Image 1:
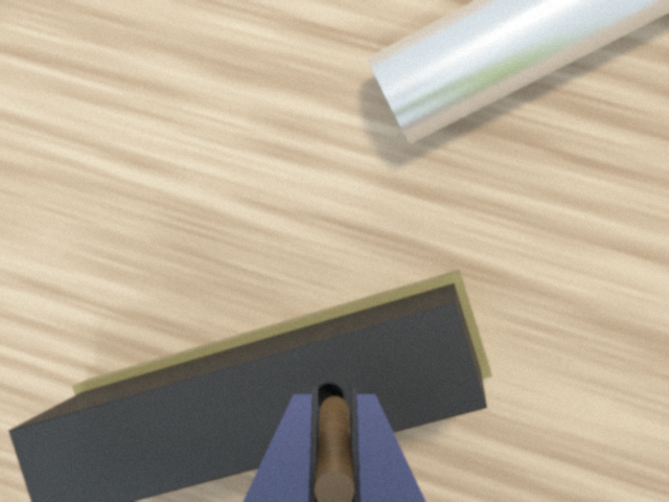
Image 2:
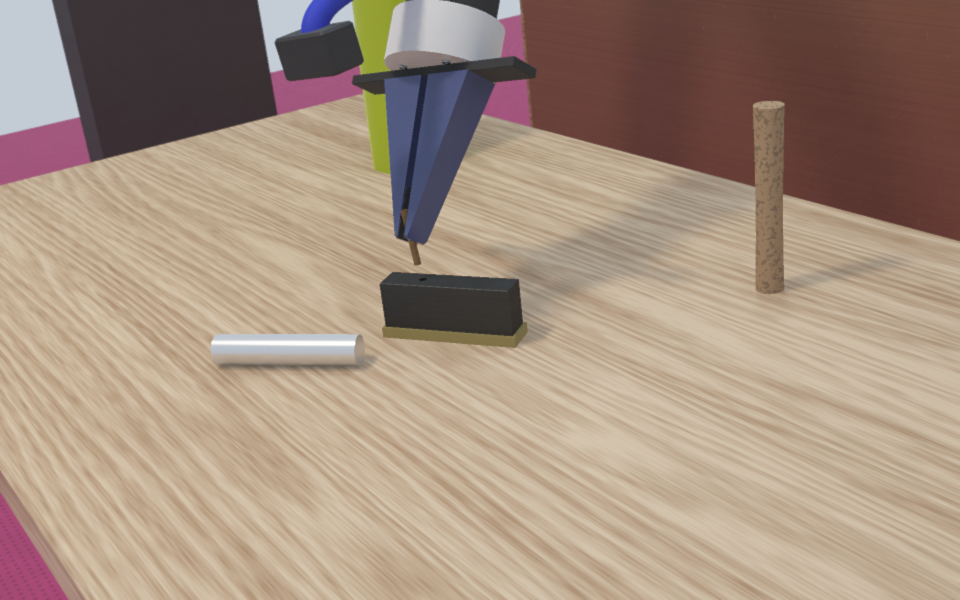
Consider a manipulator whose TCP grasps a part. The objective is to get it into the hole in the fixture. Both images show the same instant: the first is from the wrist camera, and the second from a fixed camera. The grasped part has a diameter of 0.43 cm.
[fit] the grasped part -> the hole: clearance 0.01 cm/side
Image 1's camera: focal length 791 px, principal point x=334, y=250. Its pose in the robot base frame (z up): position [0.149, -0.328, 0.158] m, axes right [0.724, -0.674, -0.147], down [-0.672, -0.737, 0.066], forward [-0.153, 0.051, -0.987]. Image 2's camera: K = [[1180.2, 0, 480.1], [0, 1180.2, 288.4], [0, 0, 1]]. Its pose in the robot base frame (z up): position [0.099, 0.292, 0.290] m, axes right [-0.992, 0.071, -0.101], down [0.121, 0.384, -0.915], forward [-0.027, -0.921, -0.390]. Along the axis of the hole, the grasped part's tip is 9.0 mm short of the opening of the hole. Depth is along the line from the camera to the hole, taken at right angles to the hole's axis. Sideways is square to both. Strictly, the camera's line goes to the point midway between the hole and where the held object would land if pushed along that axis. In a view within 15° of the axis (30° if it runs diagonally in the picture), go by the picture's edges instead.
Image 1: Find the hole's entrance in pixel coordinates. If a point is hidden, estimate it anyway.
x=329, y=398
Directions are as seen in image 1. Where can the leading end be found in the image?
x=334, y=410
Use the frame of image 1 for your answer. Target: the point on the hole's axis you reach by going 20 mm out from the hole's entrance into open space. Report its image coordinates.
x=306, y=434
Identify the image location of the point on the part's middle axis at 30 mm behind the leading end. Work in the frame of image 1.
x=334, y=480
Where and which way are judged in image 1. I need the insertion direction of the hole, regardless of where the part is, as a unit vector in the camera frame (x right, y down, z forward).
[0.15, -0.07, 0.99]
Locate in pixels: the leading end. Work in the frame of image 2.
x=417, y=264
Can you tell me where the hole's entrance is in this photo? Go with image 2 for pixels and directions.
x=423, y=279
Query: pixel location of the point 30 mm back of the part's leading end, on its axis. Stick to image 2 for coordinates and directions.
x=405, y=214
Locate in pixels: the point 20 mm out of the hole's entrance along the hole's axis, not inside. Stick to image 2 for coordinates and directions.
x=418, y=246
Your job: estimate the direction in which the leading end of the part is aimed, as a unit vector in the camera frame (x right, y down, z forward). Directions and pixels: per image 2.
[0.22, 0.93, 0.30]
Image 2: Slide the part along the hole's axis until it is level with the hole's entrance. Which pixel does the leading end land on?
x=419, y=278
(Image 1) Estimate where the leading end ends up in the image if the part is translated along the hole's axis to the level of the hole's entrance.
x=342, y=395
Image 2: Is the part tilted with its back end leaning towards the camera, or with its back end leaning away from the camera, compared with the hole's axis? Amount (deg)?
Away, 6 degrees
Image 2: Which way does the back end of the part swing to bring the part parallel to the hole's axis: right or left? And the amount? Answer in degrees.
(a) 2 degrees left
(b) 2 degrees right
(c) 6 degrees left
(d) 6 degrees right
d
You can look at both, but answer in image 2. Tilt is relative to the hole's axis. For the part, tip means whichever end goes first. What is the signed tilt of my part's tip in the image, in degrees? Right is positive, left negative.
6°
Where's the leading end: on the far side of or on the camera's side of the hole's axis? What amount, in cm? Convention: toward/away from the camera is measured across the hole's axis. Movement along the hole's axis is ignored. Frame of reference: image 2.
Far side, 0.12 cm
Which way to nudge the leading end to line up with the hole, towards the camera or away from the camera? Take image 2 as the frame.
Towards
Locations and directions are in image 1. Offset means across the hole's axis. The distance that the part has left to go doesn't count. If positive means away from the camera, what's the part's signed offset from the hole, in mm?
-1.4 mm
